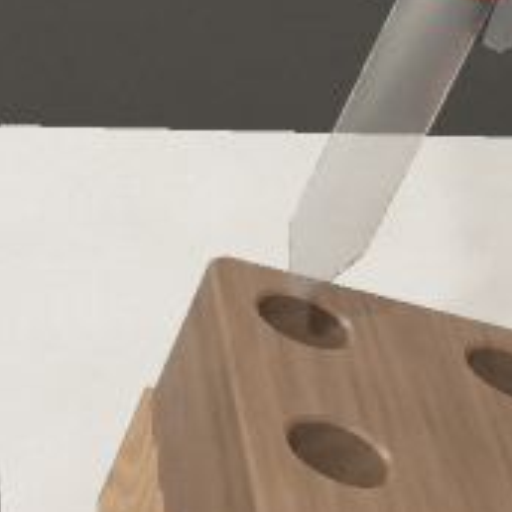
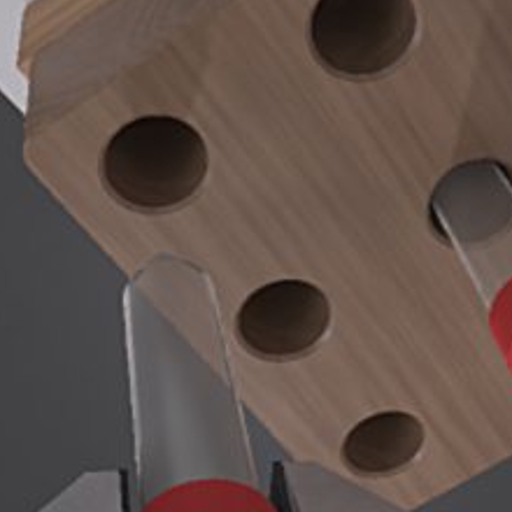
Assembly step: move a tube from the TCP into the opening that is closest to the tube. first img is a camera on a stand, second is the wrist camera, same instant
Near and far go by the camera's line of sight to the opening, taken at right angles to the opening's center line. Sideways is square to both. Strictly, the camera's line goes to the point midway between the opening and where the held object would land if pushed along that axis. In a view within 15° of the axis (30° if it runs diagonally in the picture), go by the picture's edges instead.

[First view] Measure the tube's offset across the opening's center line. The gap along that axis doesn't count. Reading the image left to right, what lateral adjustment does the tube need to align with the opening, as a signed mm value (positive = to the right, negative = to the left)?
+2.8 mm
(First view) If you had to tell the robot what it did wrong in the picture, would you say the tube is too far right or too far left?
I'd say it's too far left.
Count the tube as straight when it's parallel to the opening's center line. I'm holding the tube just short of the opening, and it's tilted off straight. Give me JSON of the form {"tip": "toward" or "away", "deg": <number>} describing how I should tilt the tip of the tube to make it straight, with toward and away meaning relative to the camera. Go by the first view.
{"tip": "away", "deg": 4}
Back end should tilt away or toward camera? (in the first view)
toward
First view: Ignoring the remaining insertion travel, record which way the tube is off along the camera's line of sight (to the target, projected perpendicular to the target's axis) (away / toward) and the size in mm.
Toward, 11.8 mm
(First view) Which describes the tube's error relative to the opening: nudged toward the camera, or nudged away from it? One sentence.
It's nudged toward the camera.
